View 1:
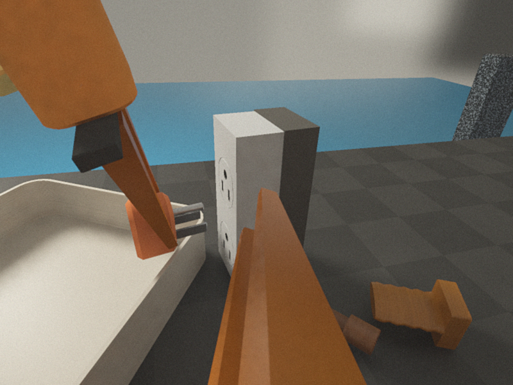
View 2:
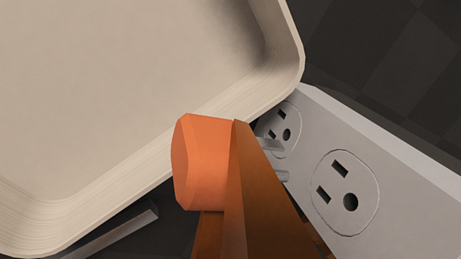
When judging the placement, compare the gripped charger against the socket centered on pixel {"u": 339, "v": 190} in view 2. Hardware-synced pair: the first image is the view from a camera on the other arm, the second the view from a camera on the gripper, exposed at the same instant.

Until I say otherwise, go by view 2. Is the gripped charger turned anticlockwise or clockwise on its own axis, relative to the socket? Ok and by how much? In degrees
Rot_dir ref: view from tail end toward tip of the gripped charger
5° clockwise
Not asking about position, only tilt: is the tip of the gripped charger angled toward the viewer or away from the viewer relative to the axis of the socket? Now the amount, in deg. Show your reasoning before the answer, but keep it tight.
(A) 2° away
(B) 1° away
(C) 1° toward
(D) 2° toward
If it were straight, the gripped charger would be seen about 54° from end-on
It's seen about 56° from end-on
Its tail end leans 56 - 54 = 2° away from the viewer, so its tip points toward the viewer
Answer: D
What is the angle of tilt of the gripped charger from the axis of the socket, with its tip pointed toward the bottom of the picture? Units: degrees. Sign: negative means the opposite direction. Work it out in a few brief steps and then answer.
Tip at x=280, y=166
30 mm back along its center line: x=210, y=159
If it were straight, that would be at x=211, y=156
The difference has a component of 3.5 px toward the bottom of the picture
At about 2.81 px/mm, that's 3.5 / 2.81 = 1.2 mm
Its tail end leans asin(1.2 / 30) = 2° that way, so its tip points toward the top of the picture
Answer: -2
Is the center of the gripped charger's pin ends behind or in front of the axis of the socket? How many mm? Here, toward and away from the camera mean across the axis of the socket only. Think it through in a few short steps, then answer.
View 2: tip at x=280, y=166, socket at x=339, y=190
View 1: tip at x=203, y=213, socket at x=225, y=183
Let g be the gap along the axis, d the offset away from view 2's camera, and s the offset downward in view 2
s ≈ -6.5 mm
In view 2 it looks 22.0 mm out along the axis: 0.67 g + 0.74 d + 0.03 s = 22.0
In view 1 it looks 16.5 mm out along the axis: 0.97 g - 0.02 d - 0.26 s = 16.5
Solving: g = 15.6 mm, d = 15.9 mm
Answer: 15.9 mm behind
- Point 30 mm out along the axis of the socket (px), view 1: x=175, y=191
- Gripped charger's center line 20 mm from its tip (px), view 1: x=170, y=221
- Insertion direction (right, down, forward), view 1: [0.92, -0.17, 0.35]
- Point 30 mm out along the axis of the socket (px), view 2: x=271, y=183
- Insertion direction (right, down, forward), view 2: [0.90, 0.17, 0.40]
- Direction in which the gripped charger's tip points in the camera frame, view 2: [0.92, 0.13, 0.37]
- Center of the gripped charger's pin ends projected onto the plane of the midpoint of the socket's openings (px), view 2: x=310, y=170
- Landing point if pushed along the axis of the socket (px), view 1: x=227, y=208
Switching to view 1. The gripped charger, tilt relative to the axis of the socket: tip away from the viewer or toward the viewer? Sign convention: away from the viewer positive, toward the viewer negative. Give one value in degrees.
2
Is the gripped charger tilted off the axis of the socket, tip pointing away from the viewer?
Yes
